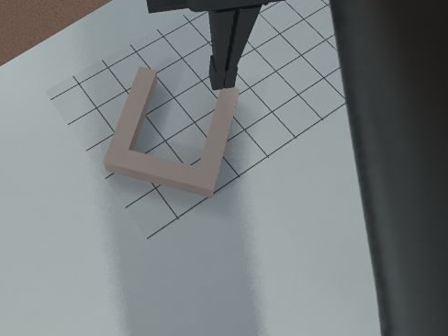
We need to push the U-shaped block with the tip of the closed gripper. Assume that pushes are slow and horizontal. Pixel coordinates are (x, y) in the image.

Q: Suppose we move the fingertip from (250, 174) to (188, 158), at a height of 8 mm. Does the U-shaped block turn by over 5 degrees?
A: Yes
